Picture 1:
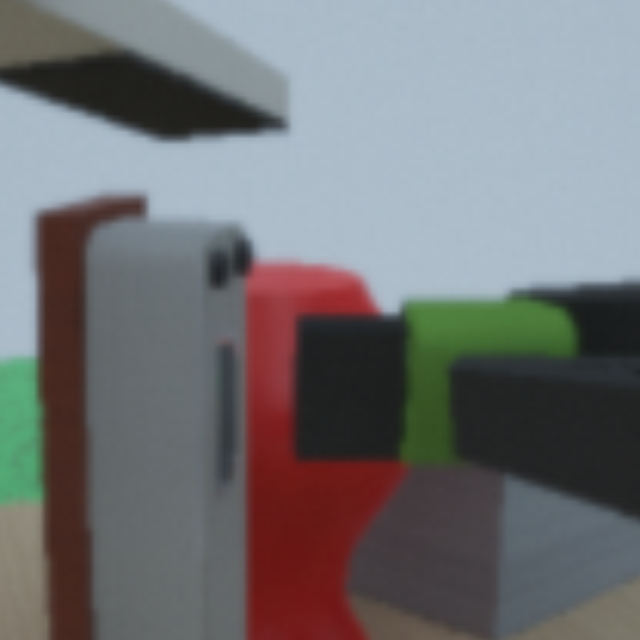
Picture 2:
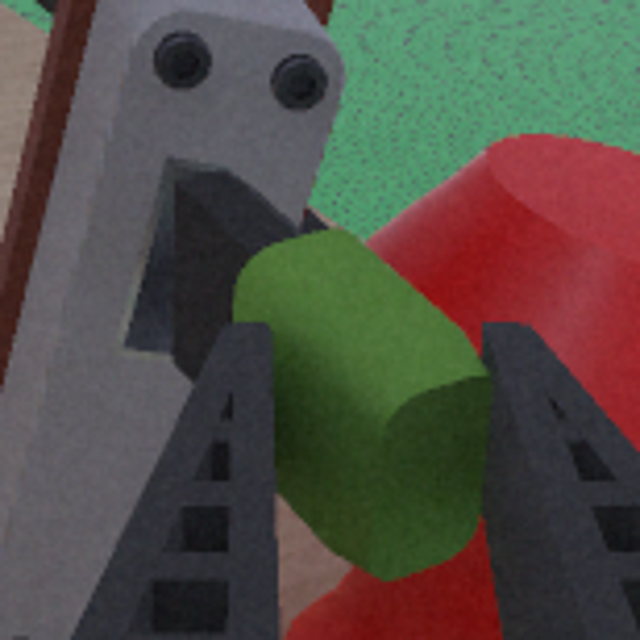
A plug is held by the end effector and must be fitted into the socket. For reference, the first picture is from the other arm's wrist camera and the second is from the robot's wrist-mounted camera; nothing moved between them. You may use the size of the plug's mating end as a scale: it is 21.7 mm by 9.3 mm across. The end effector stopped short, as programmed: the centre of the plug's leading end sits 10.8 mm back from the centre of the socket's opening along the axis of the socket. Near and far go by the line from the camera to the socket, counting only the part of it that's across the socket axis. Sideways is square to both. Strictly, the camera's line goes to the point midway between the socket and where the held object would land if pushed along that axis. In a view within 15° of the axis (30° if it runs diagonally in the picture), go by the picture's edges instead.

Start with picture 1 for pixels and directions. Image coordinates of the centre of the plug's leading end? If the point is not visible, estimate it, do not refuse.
(295, 381)
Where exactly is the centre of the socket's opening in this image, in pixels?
(227, 413)
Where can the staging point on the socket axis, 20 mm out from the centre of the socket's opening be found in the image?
(357, 422)
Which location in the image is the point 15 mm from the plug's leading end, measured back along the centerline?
(396, 381)
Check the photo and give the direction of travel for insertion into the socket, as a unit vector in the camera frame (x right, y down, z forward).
[-0.98, -0.07, 0.17]
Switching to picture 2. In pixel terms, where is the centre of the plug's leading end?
(211, 261)
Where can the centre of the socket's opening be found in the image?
(190, 265)
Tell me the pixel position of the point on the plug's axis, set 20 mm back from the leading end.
(313, 363)
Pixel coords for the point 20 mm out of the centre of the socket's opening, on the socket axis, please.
(232, 357)
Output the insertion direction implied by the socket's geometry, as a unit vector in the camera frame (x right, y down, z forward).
[-0.24, -0.53, 0.81]
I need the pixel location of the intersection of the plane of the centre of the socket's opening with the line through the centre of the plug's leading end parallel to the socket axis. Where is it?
(189, 215)
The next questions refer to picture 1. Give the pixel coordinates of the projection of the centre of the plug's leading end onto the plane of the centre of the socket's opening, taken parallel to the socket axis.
(224, 377)
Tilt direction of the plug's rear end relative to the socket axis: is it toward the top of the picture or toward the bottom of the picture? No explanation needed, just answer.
up
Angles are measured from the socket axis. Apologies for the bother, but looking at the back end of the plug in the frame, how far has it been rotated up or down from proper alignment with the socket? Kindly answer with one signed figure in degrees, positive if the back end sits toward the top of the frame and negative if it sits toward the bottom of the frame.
+4.0°
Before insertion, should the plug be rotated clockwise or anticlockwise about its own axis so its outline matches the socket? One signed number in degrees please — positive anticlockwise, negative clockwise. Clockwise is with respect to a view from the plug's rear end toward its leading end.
-15.7
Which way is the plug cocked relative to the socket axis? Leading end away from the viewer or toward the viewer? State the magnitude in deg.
16.9° toward
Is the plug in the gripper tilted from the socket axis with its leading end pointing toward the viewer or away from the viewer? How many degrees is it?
16.9° toward
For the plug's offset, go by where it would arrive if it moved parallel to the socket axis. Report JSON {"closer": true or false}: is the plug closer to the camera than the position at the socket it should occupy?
{"closer": true}
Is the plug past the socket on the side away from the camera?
No
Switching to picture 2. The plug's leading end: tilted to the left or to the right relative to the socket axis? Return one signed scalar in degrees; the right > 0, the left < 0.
-13.7
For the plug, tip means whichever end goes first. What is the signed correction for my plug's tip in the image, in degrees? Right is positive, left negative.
13.7°
